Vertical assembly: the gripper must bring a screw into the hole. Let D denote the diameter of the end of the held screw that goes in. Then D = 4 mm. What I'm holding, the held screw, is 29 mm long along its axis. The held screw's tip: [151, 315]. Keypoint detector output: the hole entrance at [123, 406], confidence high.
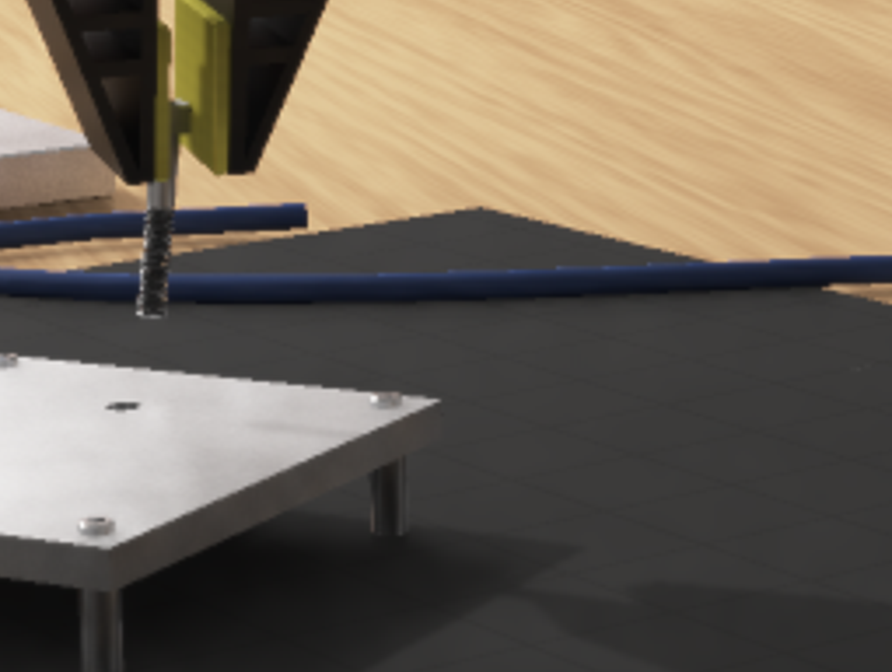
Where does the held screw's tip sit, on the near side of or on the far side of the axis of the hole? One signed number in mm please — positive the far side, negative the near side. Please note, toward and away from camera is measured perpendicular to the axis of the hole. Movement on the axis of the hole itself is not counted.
-4
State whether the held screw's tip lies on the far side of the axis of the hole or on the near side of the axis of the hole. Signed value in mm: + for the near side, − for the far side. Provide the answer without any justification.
4
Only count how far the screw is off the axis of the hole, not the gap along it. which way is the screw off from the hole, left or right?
right
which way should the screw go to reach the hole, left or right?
left
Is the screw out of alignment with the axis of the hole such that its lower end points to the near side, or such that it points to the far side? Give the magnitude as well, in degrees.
Near side, 2°
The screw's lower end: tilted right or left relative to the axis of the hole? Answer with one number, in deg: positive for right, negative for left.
-7
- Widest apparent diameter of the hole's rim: 36 px
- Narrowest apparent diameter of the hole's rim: 8 px
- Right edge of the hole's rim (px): [141, 405]
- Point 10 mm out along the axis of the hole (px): [120, 334]
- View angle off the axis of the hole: 77°
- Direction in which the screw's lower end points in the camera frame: [-0.09, 0.99, 0.14]
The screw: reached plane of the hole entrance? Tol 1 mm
No
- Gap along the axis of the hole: 13 mm
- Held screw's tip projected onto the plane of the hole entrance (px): [155, 410]
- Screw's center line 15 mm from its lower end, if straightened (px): [146, 206]
